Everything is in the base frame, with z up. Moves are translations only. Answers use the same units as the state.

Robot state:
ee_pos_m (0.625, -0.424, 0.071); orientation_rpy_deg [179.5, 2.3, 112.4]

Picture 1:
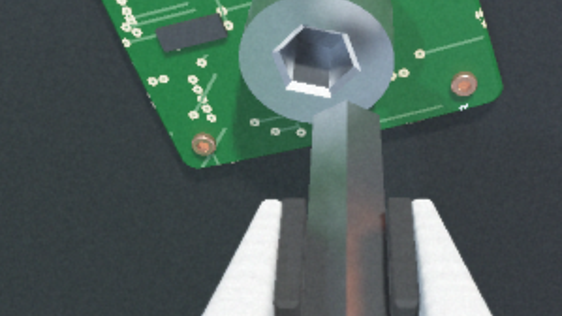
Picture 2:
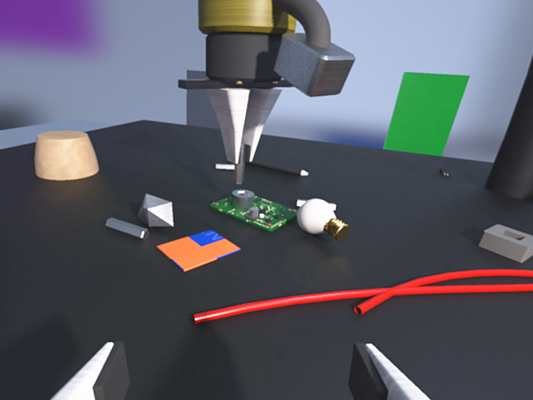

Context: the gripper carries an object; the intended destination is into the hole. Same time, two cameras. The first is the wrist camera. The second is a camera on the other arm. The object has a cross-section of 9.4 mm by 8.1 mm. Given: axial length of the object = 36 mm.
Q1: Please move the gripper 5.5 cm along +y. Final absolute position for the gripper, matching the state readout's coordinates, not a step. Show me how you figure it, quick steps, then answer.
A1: Now at (0.625, -0.424, 0.071)
Move by (0.000, 0.055, 0.000)
x: 0.625 + 0.000 = 0.625
y: -0.424 + 0.055 = -0.369
z: 0.071 + 0.000 = 0.071
So: (0.625, -0.369, 0.071)

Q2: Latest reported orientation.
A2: [179.5, 2.3, 112.4]
